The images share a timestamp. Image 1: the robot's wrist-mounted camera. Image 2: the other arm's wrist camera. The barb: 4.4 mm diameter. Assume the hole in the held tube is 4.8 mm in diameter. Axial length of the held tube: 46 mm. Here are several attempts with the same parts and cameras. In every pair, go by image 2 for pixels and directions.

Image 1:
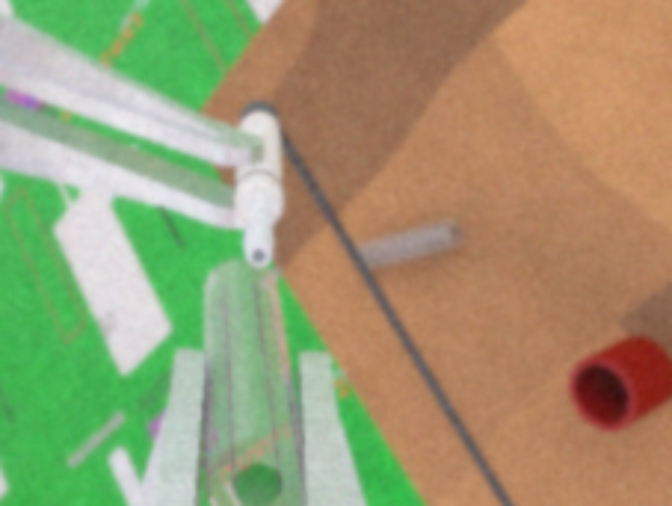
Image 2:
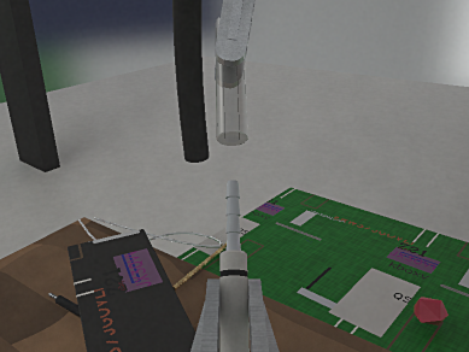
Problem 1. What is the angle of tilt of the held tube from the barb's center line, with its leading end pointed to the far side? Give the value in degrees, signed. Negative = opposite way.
-3

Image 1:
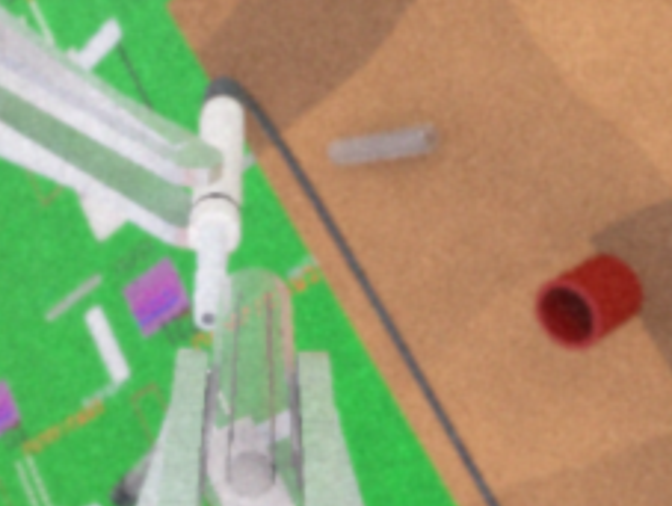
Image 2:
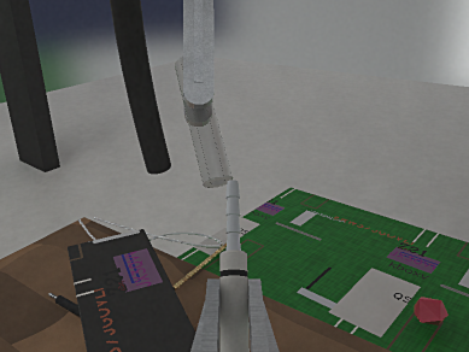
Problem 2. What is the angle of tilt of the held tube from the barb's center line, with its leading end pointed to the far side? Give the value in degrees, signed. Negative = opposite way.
1
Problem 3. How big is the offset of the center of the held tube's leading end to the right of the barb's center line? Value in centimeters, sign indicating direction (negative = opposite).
-0.45

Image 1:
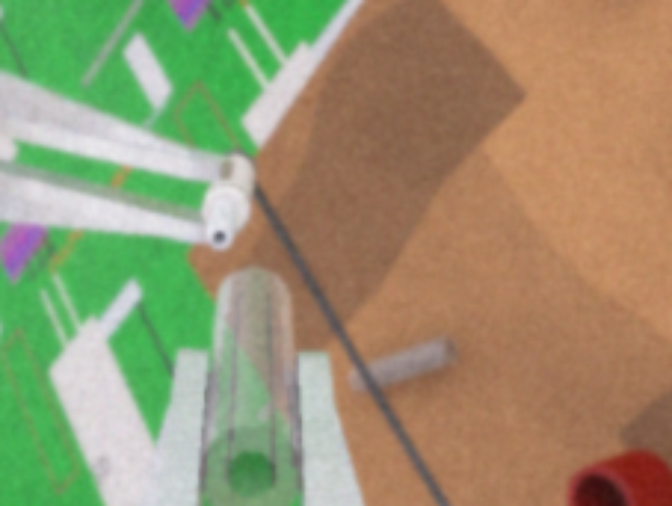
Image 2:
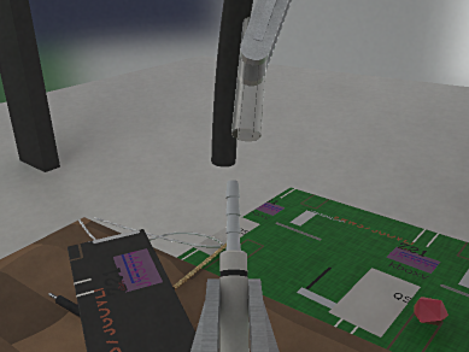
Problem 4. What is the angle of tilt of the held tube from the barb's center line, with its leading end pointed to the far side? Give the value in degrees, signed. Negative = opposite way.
-1
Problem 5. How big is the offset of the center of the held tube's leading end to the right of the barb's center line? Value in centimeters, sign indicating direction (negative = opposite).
0.45

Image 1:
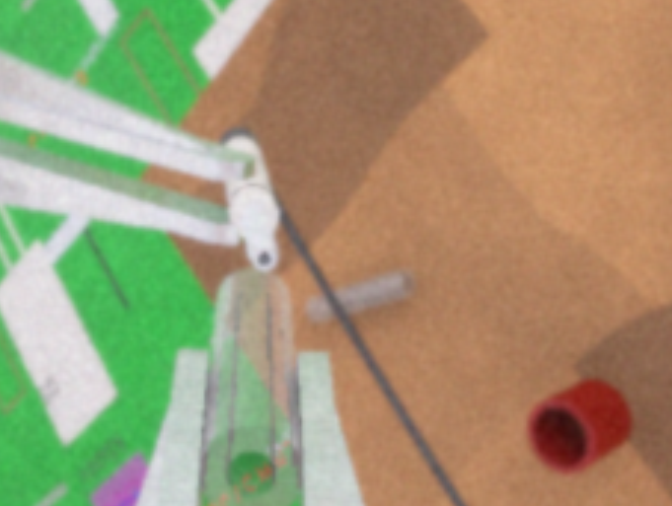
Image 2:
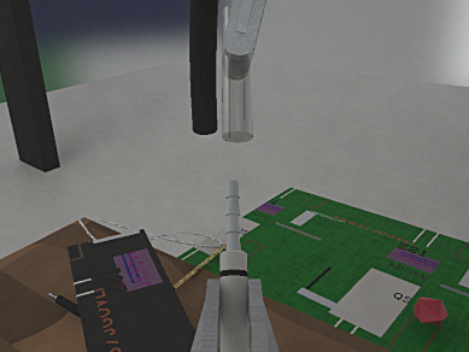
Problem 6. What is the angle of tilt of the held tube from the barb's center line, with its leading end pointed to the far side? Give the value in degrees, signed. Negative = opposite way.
4
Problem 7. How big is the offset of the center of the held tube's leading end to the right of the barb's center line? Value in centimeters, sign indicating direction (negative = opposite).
0.16

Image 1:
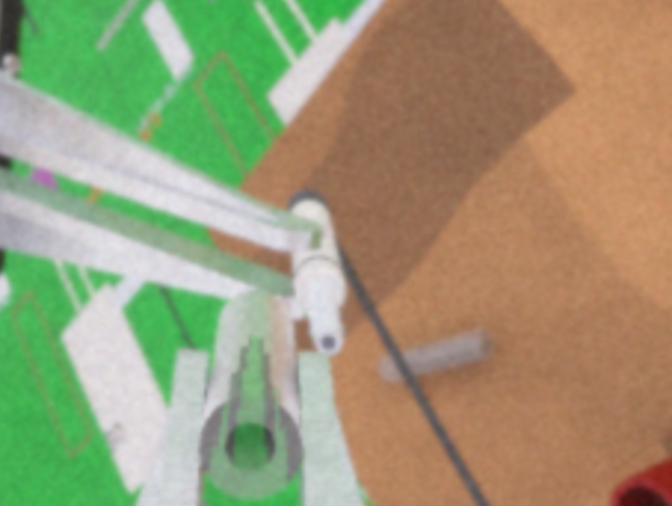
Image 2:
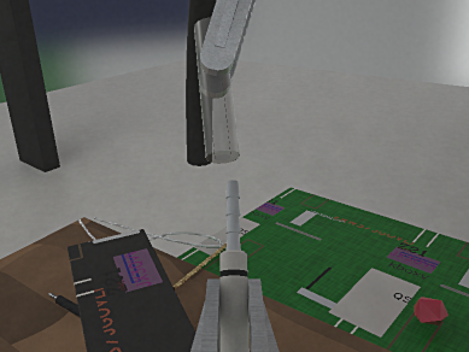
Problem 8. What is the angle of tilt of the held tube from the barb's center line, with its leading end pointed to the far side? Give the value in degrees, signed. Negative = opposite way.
1
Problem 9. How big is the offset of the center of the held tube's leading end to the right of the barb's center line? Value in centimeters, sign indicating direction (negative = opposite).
-0.28

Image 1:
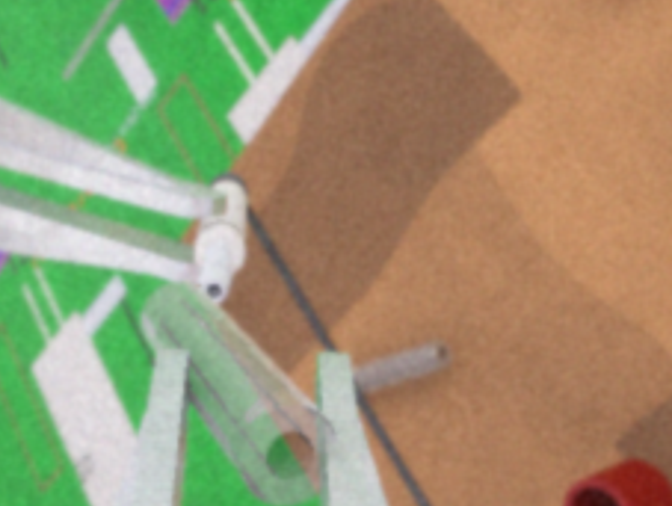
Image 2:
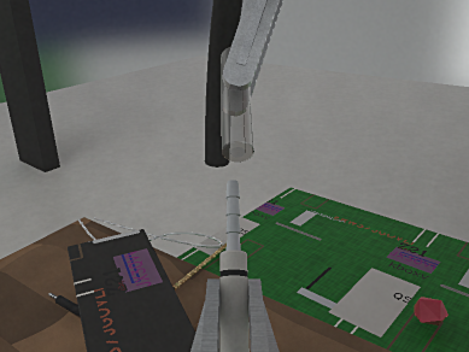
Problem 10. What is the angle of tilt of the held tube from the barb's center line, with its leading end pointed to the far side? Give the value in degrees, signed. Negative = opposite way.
-18
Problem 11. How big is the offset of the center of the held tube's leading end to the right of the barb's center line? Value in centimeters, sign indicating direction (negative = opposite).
0.17
